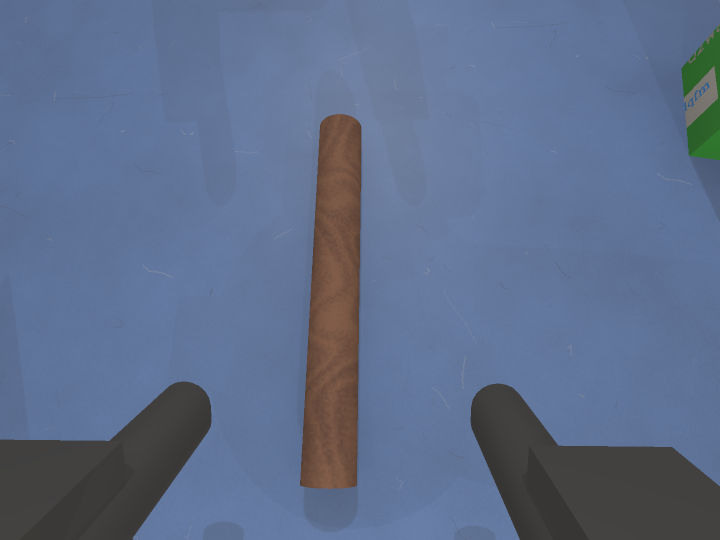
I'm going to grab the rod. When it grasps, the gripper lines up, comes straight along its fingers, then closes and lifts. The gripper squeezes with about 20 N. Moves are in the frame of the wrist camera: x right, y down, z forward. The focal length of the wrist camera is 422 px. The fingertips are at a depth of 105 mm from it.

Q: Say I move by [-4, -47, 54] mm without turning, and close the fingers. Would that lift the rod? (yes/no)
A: yes
